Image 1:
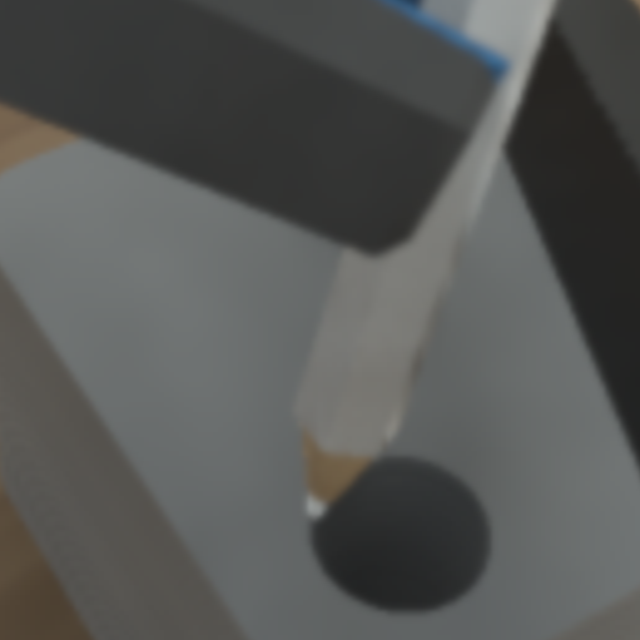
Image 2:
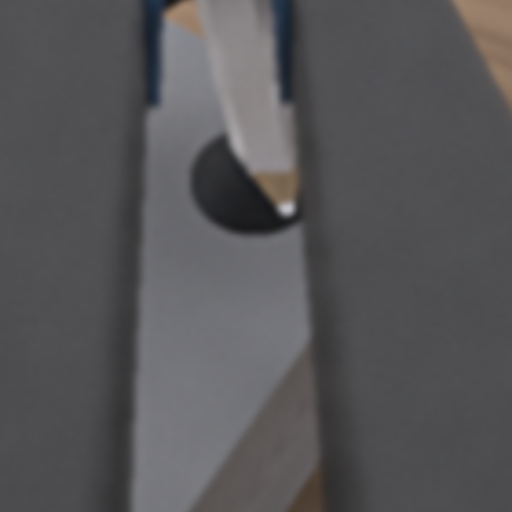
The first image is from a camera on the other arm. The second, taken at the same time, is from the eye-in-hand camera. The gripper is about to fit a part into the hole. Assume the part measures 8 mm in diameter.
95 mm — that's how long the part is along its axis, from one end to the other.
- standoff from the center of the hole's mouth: 2.9 mm
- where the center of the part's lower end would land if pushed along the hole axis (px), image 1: (312, 536)
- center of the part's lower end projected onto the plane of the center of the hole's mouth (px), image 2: (287, 227)
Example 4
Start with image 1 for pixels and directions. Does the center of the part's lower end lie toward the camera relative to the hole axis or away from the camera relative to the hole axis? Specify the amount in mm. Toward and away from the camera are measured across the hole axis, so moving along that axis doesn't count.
toward, 1.5 mm
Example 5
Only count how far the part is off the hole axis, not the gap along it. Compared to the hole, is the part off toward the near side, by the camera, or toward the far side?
Toward the near side, 1.5 mm.
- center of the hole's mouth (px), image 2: (254, 180)
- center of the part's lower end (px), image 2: (287, 212)
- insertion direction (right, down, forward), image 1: [-0.04, 0.78, 0.62]
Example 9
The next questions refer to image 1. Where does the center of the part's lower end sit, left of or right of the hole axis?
left
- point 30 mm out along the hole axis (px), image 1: (437, 264)
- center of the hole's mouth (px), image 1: (400, 531)
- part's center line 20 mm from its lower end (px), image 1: (379, 321)
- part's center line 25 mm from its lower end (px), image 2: (247, 37)
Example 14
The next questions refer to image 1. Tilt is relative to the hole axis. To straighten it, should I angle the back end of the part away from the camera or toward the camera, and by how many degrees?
Toward the camera, 7 degrees
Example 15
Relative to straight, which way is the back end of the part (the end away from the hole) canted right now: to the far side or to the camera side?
Far side
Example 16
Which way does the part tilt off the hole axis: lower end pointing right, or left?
left
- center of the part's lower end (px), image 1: (314, 513)
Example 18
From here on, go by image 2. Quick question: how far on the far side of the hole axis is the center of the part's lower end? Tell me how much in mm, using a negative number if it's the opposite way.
-5.8
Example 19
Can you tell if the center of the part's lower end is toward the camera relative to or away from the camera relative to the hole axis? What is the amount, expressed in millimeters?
toward, 5.8 mm
